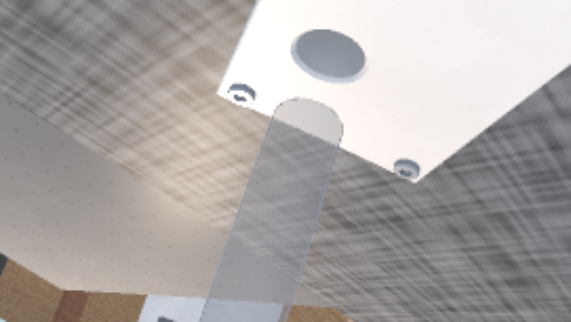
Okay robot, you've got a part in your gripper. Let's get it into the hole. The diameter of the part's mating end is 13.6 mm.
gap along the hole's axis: 16.6 mm
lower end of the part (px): [309, 118]
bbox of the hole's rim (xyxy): [294, 32, 364, 80]
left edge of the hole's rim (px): [295, 46]
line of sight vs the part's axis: 54.6°
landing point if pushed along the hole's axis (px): [329, 57]
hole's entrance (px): [329, 57]
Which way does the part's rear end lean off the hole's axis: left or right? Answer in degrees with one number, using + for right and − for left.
-0.3
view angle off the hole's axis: 49.0°
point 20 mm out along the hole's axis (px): [305, 133]
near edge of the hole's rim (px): [336, 34]
